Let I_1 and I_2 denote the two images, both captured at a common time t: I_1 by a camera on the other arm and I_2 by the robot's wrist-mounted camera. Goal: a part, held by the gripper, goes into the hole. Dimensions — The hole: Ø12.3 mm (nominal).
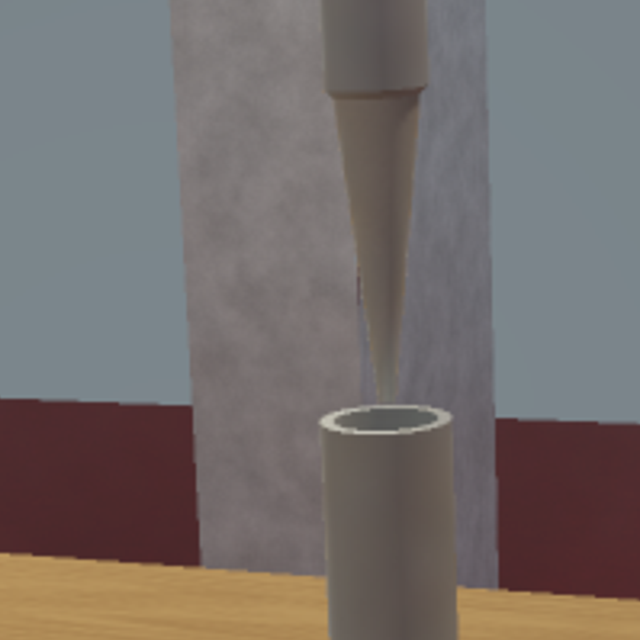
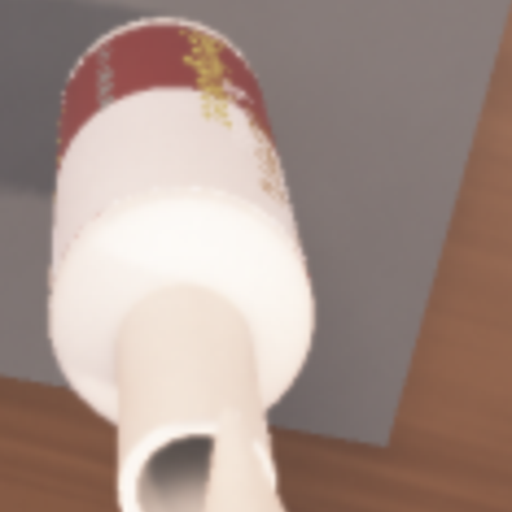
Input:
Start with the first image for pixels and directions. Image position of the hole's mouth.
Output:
(385, 419)

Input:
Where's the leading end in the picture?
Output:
(387, 402)

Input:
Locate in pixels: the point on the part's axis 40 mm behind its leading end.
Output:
(375, 65)

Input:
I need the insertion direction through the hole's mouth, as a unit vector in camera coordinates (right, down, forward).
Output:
[0.06, 0.97, 0.25]

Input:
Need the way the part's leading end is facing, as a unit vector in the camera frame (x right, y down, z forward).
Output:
[0.06, 0.97, 0.25]

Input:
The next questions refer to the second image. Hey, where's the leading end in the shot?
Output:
(230, 416)

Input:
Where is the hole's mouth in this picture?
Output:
(197, 490)

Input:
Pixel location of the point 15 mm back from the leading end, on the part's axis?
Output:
(238, 483)

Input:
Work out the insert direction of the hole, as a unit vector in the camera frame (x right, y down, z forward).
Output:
[0.00, -0.39, 0.92]

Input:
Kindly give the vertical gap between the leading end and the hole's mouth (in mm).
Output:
0.2 mm

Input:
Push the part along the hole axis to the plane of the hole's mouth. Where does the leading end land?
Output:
(229, 415)

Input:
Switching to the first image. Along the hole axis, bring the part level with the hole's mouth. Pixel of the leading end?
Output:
(387, 403)

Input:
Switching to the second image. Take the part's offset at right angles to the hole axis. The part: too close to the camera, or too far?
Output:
Too close

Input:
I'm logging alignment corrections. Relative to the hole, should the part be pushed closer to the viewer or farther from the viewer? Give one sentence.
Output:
It should be pushed farther from the viewer.
